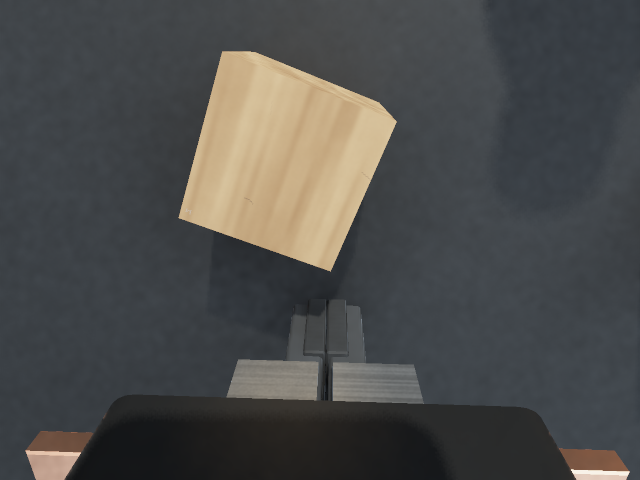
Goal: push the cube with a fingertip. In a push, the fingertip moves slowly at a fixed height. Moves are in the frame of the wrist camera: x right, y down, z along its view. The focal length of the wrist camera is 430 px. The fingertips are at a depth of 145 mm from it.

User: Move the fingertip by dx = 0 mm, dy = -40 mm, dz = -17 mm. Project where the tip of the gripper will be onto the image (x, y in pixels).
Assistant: (327, 202)

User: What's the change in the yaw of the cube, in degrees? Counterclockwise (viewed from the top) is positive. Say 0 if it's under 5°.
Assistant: 19

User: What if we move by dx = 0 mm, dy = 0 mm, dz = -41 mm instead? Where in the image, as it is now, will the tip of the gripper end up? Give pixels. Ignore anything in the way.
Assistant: (329, 359)

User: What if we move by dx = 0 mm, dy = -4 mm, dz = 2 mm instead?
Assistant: (326, 311)

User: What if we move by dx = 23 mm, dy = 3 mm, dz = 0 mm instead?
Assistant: (394, 334)

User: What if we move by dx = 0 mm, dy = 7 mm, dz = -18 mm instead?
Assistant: (327, 361)

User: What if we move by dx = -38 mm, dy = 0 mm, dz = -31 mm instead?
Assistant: (186, 348)

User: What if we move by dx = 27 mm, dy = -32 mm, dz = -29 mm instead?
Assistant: (429, 228)
